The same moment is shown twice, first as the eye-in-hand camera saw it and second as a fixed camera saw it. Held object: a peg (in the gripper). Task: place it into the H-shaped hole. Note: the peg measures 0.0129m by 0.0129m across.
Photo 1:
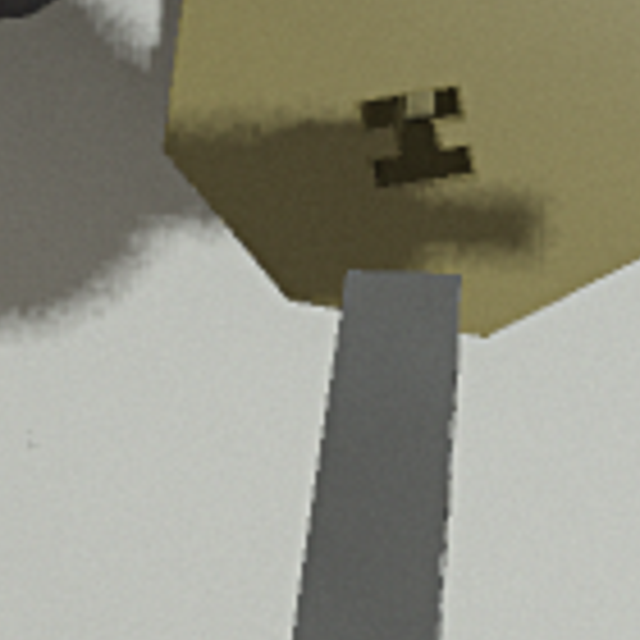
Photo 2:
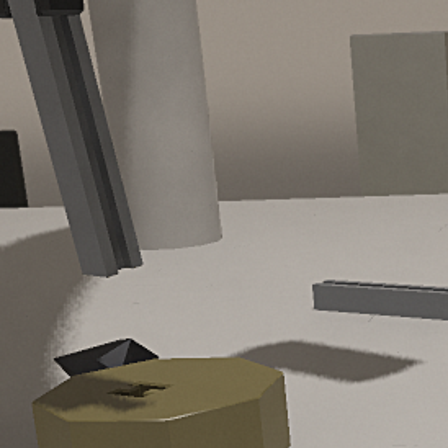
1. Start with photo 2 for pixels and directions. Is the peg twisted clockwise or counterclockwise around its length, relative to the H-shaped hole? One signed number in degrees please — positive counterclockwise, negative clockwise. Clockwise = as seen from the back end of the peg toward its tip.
-11

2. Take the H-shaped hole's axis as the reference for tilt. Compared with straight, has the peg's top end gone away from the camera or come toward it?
Toward

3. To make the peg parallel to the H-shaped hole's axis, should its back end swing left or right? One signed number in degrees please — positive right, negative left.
7

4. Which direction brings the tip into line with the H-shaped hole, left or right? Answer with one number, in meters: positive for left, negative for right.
-0.0034

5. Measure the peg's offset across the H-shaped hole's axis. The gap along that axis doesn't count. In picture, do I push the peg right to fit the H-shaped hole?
Yes

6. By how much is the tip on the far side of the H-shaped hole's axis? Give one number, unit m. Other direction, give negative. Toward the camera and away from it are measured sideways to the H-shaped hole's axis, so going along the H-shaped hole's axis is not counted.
-0.0029

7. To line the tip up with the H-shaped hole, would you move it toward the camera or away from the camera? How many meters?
0.0029 m away

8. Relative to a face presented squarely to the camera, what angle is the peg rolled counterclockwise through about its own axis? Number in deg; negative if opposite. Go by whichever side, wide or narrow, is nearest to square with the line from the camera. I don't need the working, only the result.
32
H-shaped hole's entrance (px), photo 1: (415,140)
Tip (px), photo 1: (404,314)
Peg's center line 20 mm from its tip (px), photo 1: (392,432)
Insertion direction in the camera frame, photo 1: [0.03, -0.71, 0.71]
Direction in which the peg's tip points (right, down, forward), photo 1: [0.05, -0.79, 0.61]
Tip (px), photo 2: (113,270)
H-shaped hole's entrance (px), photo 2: (140,389)
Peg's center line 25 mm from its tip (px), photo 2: (91,188)
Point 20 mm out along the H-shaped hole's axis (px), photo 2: (132,327)
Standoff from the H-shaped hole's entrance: 0.0386 m
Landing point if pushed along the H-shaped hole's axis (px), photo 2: (129,392)
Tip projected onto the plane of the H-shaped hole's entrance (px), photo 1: (419,169)
